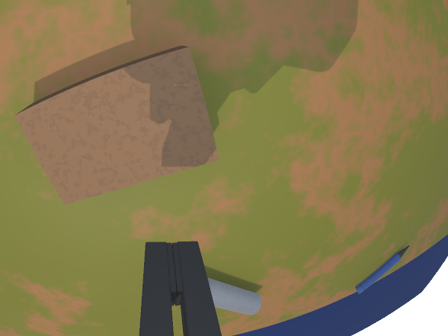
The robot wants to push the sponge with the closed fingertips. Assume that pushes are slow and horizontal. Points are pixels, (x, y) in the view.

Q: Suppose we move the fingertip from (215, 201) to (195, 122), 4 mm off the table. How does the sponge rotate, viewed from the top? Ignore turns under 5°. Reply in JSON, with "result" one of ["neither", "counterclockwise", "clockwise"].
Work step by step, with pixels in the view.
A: In the view, it goes mostly up.
The center of mass is at (118, 126). Projected to the push's height, it's at (120, 121).
The push's line passes right of the center of mass.
Pushing up, right of the center of mass, turns it counterclockwise.
Answer: {"result": "counterclockwise"}
